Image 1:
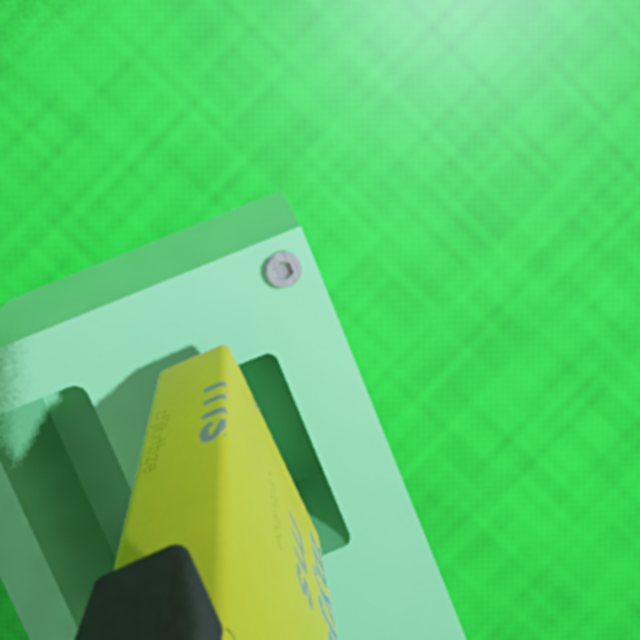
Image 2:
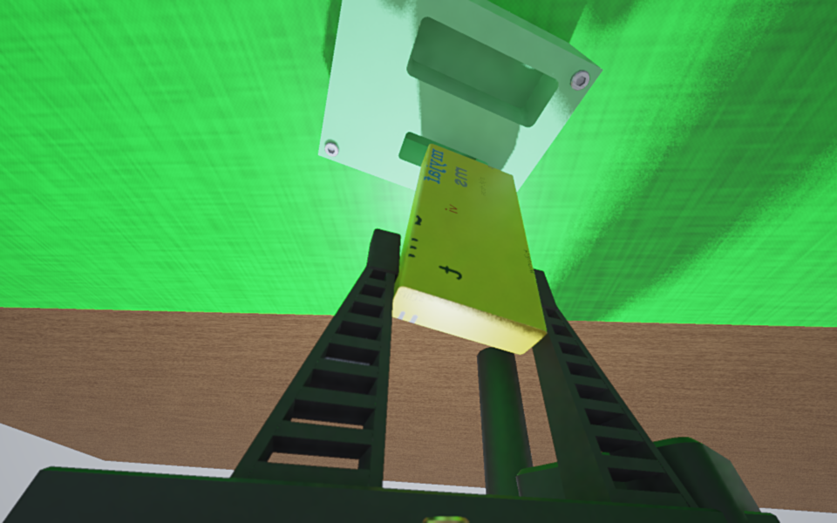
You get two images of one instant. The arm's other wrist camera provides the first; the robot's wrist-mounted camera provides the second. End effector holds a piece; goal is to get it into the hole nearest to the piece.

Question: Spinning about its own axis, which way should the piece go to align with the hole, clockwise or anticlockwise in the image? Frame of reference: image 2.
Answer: It should go clockwise.

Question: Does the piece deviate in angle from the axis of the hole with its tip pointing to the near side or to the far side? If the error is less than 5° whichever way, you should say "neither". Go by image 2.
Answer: neither

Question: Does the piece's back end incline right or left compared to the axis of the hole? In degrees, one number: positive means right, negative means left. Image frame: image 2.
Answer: -2.3

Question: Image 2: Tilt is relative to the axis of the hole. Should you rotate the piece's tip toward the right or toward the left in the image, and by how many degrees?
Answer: Toward the left, 2.3°

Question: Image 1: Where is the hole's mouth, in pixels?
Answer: [279, 462]

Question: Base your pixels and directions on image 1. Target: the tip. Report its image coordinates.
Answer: [240, 458]

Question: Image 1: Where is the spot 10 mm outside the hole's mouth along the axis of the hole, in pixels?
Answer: [284, 500]

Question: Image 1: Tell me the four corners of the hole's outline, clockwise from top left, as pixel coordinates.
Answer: [203, 378], [274, 349], [353, 542], [285, 571]

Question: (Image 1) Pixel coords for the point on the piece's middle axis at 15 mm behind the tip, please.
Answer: [242, 530]

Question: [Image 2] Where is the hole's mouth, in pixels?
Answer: [443, 160]

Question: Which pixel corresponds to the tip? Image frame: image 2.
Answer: [466, 172]

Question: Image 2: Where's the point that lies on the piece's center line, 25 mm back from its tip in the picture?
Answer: [466, 206]

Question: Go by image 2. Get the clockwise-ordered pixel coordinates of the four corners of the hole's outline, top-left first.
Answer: [406, 130], [489, 163], [475, 188], [397, 158]

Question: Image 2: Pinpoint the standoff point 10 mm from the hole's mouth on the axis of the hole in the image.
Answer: [442, 172]

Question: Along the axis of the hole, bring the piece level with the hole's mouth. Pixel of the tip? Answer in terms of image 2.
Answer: [465, 160]

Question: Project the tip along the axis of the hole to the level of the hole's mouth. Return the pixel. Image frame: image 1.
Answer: [240, 425]
